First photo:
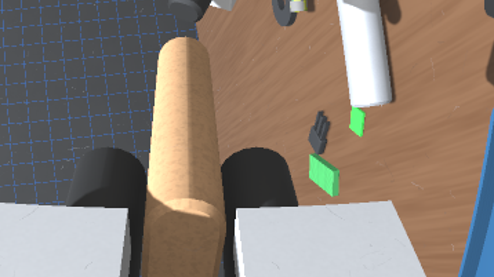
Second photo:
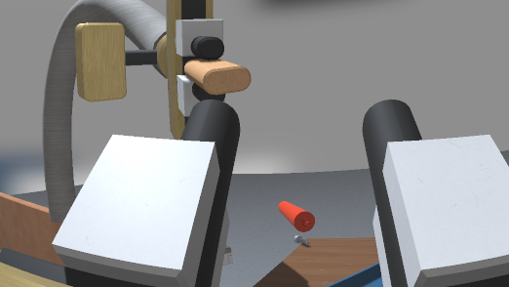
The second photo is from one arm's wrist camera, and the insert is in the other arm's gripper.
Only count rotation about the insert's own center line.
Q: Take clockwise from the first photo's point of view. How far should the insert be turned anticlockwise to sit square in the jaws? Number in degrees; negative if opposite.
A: 4.6
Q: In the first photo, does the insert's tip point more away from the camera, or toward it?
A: Away
